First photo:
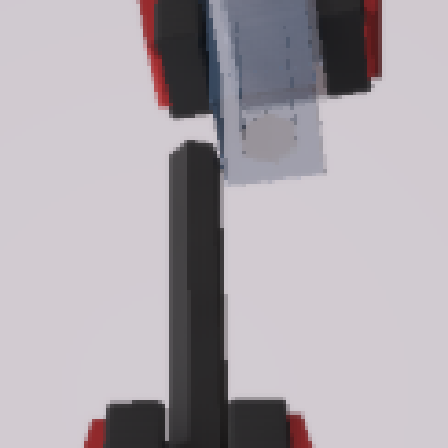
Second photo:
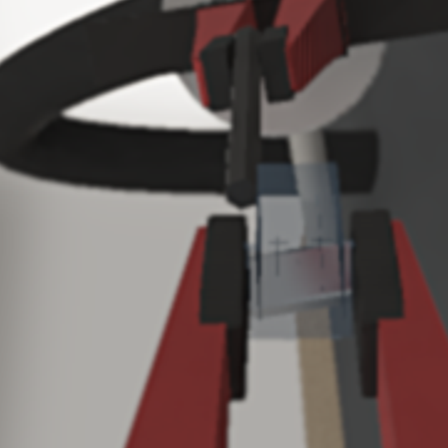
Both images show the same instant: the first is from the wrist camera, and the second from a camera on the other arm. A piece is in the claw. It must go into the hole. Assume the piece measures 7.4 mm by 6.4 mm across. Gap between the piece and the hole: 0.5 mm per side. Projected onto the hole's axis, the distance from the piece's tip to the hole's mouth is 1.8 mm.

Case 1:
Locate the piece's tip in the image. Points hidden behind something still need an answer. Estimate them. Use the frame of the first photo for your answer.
[195, 158]
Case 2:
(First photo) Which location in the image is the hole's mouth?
[269, 138]
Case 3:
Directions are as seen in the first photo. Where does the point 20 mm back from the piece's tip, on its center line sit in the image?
[196, 257]
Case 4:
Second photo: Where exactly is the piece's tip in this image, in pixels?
[242, 194]
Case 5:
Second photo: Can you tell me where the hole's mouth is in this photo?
[298, 199]
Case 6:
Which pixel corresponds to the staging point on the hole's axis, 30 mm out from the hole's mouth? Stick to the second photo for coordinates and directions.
[296, 127]
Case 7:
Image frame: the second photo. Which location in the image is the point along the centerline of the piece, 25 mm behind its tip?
[244, 132]
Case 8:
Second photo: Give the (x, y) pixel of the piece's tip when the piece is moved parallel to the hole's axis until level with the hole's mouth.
[242, 199]
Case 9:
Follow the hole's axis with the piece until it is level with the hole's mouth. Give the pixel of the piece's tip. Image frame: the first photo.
[195, 150]
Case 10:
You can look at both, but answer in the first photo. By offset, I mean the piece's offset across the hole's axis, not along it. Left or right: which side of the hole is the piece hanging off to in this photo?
left
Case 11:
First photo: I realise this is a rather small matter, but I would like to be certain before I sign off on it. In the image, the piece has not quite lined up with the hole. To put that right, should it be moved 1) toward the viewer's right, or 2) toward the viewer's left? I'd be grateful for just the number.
1
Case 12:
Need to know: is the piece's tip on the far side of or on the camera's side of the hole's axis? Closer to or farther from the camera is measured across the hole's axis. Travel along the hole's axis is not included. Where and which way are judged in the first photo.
far side
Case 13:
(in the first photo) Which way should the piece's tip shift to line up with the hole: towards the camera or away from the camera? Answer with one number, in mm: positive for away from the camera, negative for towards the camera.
-1
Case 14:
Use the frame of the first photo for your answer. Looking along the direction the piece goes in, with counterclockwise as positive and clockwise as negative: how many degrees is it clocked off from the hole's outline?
9°
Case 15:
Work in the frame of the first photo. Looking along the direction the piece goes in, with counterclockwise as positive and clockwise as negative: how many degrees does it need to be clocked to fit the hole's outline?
-9°
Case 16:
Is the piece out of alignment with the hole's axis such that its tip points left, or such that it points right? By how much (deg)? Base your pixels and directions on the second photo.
1° right
